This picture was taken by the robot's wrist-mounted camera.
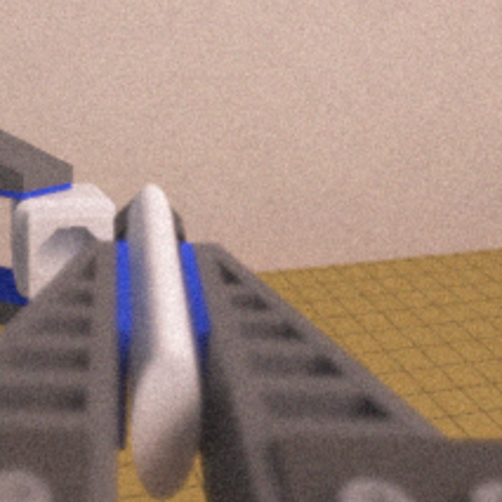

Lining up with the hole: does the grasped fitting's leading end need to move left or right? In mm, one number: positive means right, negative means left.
-8.0

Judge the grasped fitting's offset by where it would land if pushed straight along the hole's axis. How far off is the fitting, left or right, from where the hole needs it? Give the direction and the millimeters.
8.0 mm right

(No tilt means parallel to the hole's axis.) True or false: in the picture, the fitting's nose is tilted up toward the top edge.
True

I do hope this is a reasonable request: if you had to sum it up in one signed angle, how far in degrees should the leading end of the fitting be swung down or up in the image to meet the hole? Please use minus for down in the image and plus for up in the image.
-10°

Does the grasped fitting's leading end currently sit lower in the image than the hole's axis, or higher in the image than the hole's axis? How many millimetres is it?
9.9 mm higher

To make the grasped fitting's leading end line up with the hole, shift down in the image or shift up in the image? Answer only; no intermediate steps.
down

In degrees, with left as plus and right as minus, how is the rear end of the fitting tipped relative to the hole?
+11°

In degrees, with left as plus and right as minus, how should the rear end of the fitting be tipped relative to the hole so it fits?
-11°

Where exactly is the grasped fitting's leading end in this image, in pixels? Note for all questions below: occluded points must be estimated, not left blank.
(146, 228)

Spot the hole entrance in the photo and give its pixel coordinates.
(71, 258)

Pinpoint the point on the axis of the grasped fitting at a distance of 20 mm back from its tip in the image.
(153, 293)

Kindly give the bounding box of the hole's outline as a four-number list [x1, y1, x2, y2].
[39, 226, 103, 289]

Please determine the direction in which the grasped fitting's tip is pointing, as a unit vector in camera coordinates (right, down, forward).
[0.00, -0.36, 0.93]

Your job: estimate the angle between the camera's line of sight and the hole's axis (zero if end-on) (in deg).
17

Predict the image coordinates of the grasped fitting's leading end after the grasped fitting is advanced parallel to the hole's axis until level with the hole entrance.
(117, 200)

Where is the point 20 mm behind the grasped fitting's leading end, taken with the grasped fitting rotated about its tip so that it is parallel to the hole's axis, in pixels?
(185, 266)

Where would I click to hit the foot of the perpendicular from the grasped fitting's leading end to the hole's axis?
(92, 298)
